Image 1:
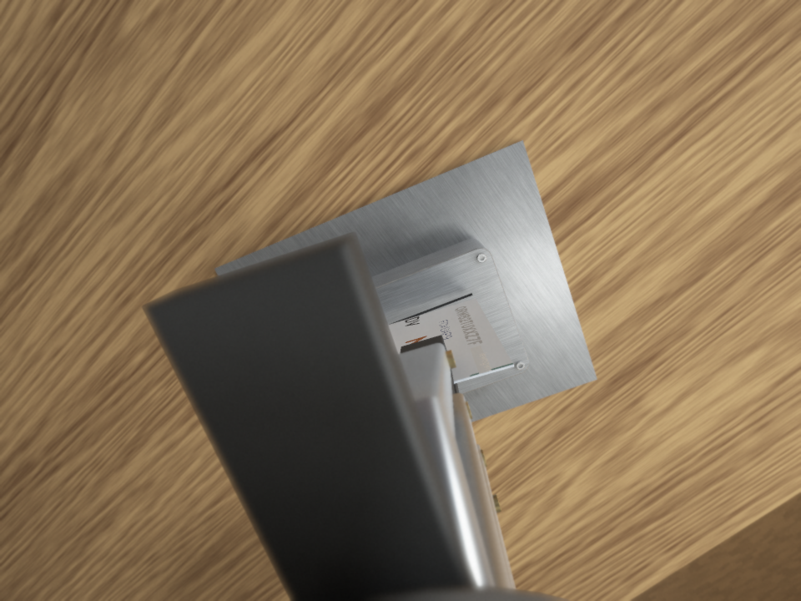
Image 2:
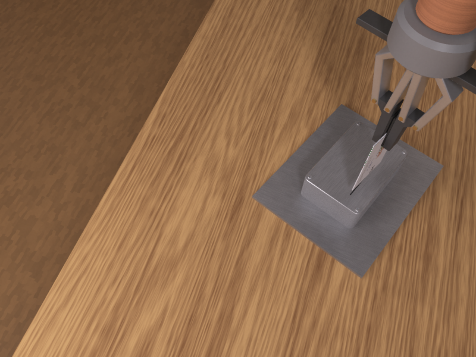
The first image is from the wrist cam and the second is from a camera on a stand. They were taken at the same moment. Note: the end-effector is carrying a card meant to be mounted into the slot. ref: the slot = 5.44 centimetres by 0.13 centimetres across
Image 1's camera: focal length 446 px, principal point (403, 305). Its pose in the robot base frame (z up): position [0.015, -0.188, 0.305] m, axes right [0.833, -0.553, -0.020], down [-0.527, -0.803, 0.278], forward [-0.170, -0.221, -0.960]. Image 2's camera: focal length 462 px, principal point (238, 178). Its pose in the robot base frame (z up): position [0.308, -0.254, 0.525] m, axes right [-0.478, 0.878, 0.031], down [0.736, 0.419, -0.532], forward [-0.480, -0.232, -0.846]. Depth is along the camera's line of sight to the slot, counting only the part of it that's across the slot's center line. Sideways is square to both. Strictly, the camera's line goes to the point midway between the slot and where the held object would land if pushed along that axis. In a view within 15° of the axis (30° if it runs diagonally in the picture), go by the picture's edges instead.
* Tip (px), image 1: (425, 314)
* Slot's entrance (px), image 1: (424, 312)
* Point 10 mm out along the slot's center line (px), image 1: (425, 317)
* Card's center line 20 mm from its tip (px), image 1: (426, 326)
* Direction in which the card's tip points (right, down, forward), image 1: [0.01, -0.27, 0.96]
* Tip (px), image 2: (366, 175)
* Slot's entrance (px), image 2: (362, 179)
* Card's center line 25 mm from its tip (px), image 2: (372, 164)
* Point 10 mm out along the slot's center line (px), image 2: (365, 175)
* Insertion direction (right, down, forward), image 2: [-0.03, 0.53, 0.85]
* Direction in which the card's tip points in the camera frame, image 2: [-0.03, 0.52, 0.85]
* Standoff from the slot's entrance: 10.9 mm
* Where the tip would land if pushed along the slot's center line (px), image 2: (363, 181)
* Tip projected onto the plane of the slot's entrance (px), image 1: (424, 308)
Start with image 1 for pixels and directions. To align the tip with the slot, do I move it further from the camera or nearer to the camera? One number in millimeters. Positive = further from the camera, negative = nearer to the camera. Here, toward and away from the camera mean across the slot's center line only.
2.1
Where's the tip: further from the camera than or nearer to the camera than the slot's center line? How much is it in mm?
Nearer, 2.1 mm
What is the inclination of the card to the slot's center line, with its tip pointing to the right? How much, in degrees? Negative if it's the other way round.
0
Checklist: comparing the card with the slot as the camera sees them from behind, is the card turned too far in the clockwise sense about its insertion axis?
Yes
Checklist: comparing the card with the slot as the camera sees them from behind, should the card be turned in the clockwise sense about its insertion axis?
No
